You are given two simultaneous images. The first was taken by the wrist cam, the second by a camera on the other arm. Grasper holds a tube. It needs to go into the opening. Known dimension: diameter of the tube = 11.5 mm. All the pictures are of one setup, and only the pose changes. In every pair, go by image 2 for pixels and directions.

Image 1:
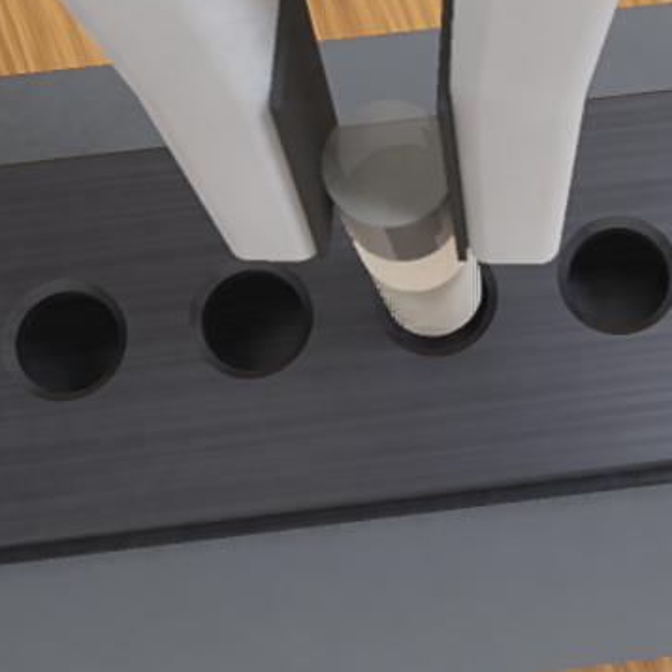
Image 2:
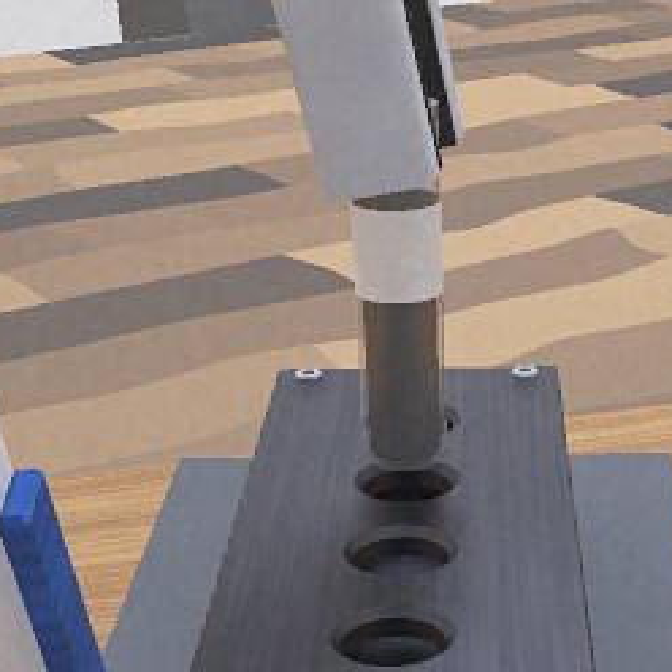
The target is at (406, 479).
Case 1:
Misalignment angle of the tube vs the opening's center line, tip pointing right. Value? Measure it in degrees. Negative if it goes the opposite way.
0

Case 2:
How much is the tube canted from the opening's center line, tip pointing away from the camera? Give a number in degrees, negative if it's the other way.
0

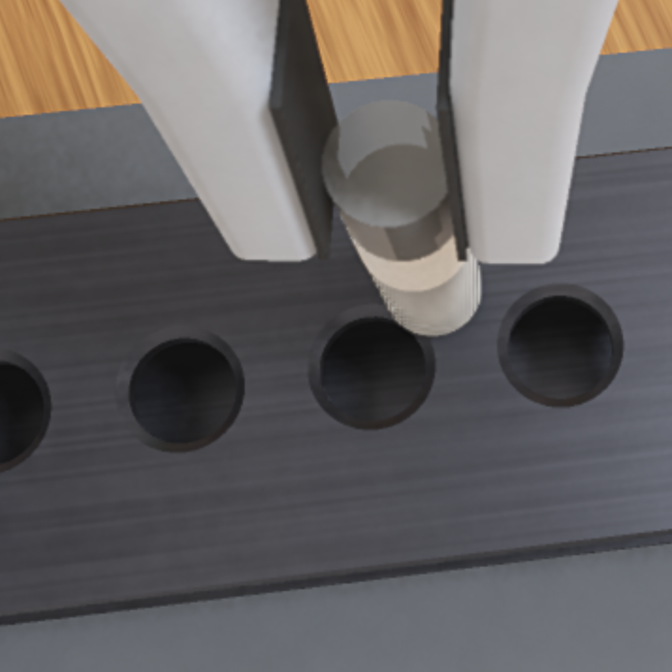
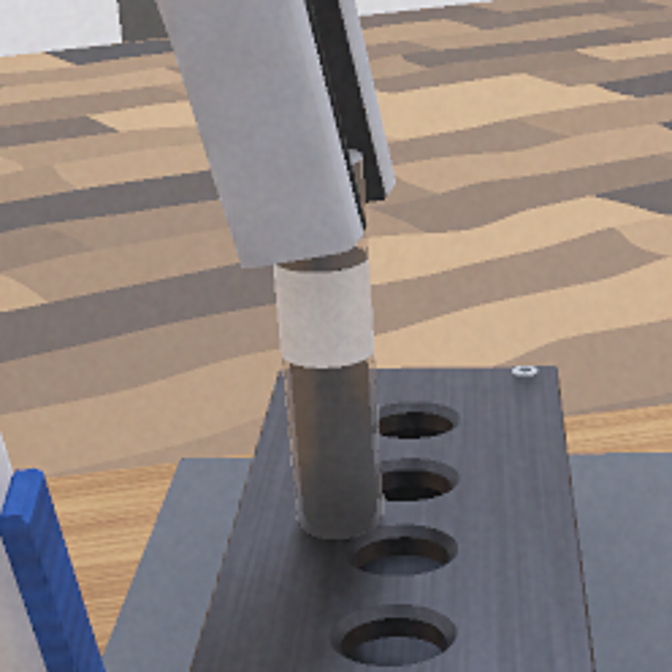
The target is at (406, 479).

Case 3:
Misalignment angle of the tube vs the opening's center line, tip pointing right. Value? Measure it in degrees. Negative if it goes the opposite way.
1

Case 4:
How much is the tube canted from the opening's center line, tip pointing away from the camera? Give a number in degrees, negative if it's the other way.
1

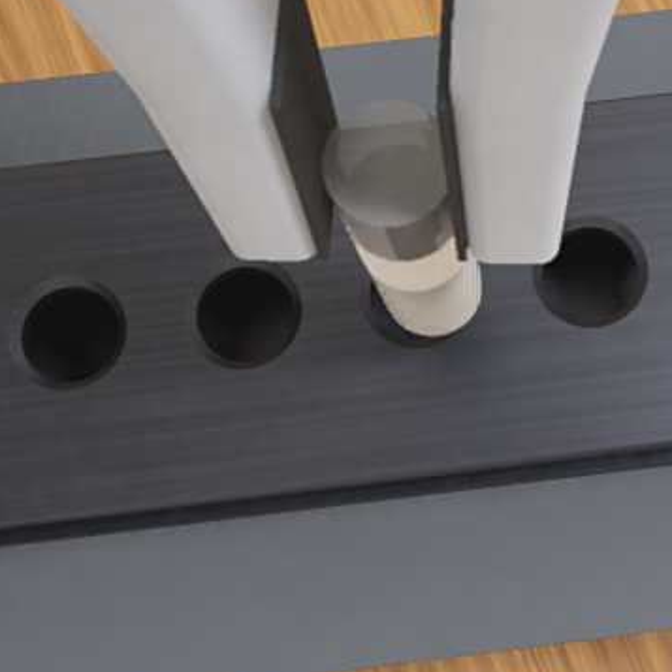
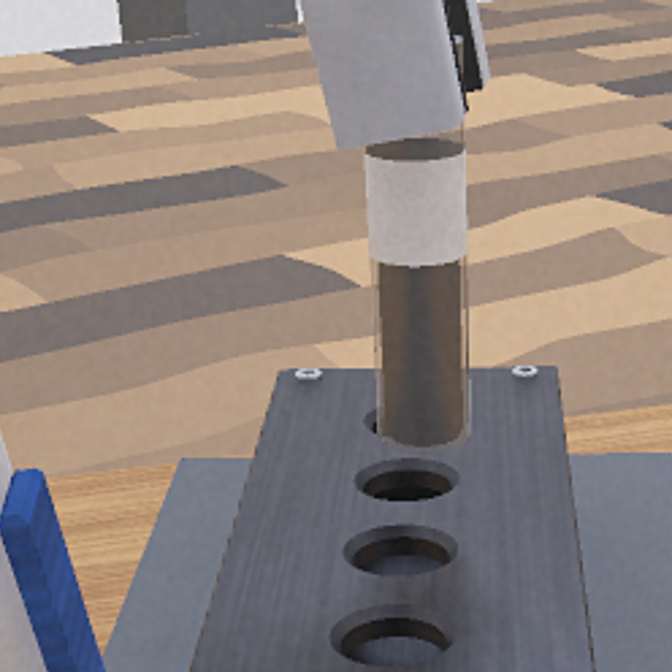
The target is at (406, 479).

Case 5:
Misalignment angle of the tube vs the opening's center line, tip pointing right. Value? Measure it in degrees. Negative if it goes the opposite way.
0

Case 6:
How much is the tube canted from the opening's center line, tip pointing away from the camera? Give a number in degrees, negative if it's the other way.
0

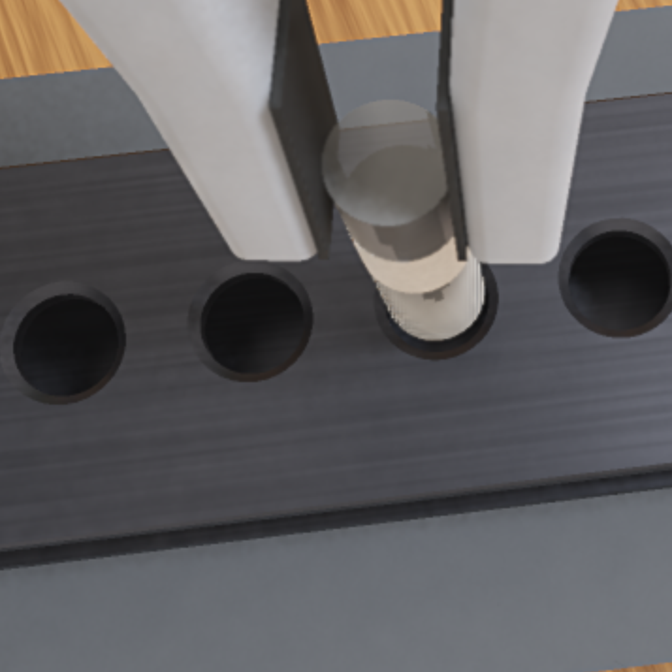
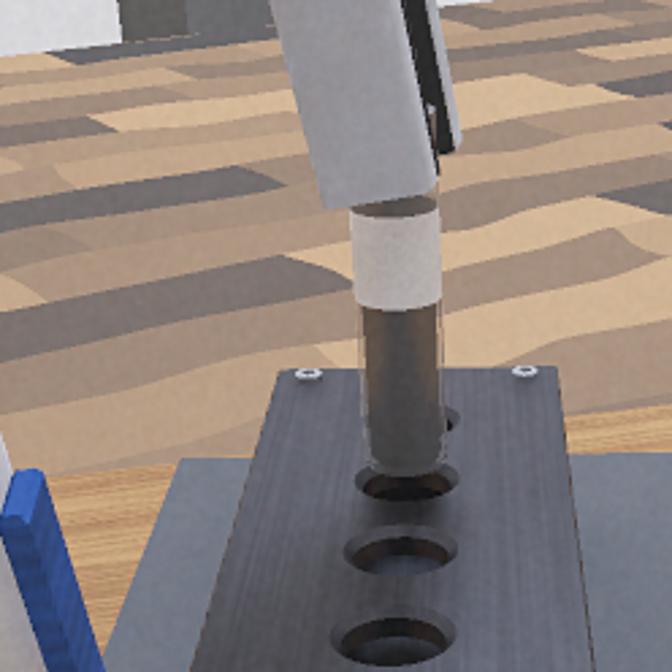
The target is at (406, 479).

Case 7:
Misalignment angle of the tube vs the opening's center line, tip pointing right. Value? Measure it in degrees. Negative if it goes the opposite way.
0

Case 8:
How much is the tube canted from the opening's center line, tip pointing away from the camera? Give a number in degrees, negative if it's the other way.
0
